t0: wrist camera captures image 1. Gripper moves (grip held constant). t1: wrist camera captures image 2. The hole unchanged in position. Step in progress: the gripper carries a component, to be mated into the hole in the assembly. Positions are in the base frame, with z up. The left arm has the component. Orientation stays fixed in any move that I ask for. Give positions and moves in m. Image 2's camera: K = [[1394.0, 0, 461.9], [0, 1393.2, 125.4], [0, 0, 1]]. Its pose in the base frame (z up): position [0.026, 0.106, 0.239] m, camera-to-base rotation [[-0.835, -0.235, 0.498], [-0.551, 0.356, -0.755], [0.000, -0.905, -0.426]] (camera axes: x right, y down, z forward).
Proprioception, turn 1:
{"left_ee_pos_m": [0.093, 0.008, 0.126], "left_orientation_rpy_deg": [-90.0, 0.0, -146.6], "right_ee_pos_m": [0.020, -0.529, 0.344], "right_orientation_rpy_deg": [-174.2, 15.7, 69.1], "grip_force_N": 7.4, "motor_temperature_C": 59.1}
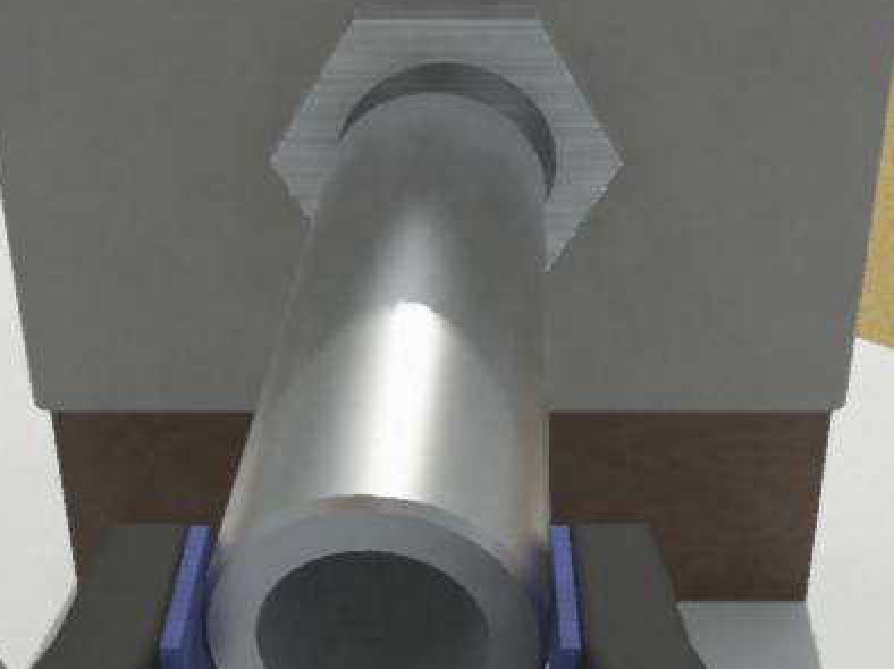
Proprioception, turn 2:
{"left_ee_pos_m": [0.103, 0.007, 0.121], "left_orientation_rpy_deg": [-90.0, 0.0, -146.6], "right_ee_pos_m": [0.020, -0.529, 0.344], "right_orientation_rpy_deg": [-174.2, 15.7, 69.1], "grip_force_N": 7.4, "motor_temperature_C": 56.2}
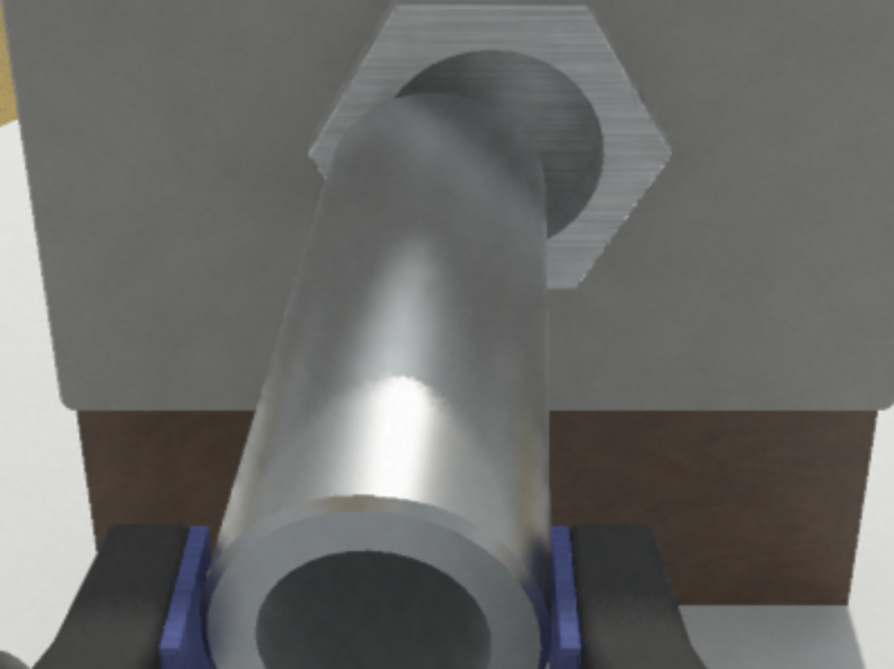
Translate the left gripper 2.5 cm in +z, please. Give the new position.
[0.103, 0.007, 0.146]
